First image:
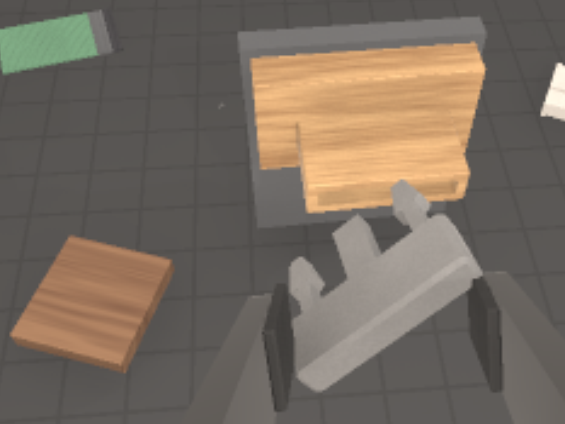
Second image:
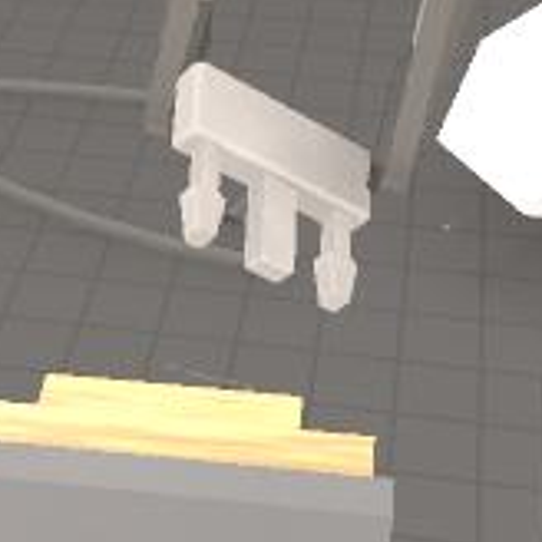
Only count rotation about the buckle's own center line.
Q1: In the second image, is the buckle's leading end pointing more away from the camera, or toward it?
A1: Toward
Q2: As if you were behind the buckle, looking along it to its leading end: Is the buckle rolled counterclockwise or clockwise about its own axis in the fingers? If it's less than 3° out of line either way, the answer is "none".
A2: Counterclockwise
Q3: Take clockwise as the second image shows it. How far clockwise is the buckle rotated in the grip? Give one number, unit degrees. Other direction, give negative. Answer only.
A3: 31
